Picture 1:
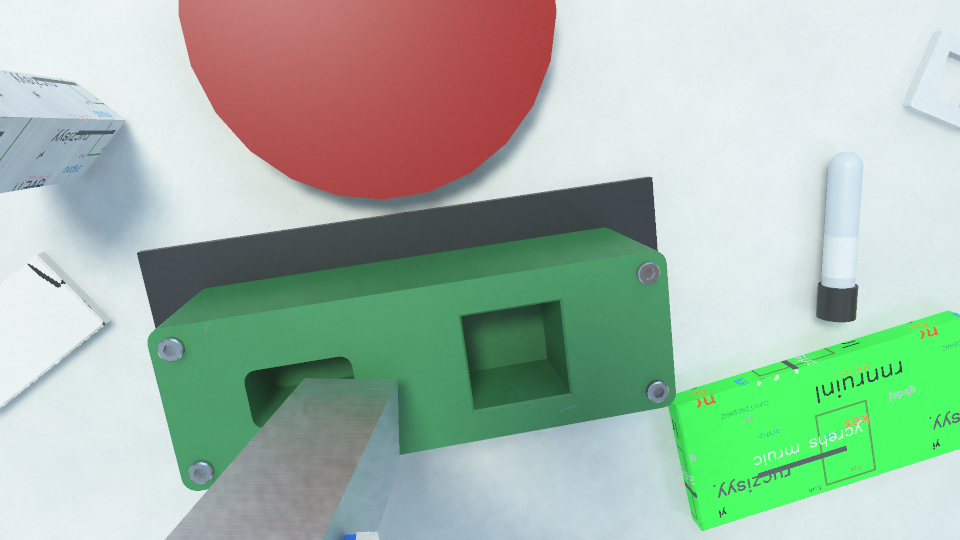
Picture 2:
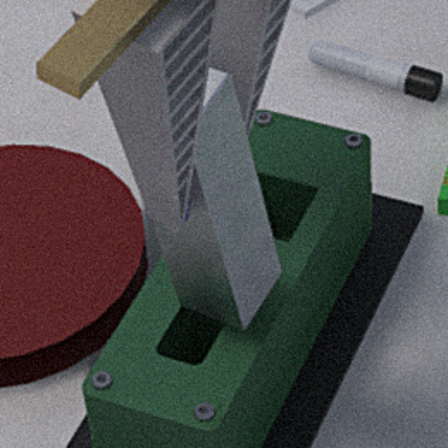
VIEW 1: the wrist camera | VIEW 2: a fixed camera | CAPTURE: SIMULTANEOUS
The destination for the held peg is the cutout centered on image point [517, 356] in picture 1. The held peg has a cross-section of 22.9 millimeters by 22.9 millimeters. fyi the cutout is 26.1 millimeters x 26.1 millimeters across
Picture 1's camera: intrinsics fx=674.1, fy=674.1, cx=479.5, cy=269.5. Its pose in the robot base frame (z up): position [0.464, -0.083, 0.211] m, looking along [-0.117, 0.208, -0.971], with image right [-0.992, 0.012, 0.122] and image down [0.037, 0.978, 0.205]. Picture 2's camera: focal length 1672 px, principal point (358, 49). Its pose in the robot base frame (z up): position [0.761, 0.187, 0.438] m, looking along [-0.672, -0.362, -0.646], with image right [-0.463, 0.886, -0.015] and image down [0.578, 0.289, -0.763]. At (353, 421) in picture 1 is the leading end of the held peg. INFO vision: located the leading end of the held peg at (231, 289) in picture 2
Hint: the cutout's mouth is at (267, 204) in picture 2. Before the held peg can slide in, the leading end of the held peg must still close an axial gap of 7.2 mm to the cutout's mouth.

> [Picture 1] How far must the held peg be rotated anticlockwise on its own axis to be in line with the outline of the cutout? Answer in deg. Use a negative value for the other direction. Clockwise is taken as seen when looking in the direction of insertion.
8
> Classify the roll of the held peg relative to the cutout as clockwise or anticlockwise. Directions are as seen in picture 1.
Clockwise
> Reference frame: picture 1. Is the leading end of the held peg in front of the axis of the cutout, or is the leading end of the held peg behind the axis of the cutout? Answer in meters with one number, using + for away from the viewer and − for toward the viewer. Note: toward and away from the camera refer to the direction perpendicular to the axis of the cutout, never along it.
0.0068
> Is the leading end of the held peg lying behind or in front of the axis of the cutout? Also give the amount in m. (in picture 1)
0.0068 m behind
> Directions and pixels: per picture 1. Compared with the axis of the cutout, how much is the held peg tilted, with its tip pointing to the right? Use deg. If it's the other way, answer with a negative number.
9
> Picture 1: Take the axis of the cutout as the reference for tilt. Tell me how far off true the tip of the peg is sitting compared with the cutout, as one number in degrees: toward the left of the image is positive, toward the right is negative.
-9°
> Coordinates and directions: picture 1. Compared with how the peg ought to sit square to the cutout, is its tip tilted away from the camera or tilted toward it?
Away from the camera
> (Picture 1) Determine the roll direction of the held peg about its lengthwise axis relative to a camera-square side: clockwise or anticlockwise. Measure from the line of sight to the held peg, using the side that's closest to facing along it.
Anticlockwise
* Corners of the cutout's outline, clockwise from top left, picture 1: (461, 316), (560, 300), (570, 394), (474, 410)
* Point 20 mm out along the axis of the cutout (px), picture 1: (532, 384)
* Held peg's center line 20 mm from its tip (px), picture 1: (332, 459)
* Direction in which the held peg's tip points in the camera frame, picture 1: [0.04, -0.19, 0.98]
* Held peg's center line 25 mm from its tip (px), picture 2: (217, 242)
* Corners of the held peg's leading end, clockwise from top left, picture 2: (219, 250), (279, 274), (243, 329), (183, 304)
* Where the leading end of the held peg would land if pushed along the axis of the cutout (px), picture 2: (233, 305)
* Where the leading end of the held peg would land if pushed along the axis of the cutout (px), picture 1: (354, 410)
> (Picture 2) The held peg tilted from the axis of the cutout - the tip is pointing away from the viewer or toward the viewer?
Away
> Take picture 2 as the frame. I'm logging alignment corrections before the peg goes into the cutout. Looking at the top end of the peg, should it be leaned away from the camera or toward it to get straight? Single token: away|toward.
away
